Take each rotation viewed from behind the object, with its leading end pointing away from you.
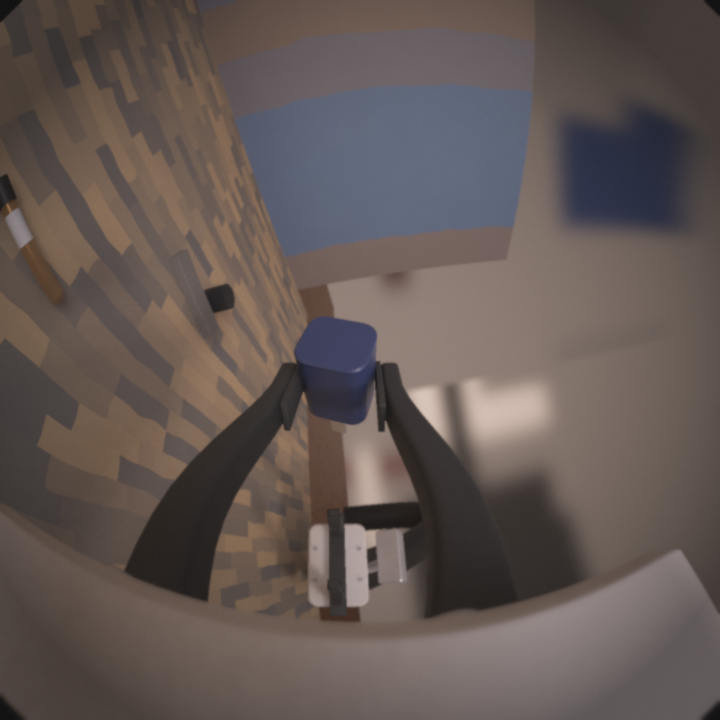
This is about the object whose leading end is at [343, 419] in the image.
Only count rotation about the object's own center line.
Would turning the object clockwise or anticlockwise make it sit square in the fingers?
Anticlockwise
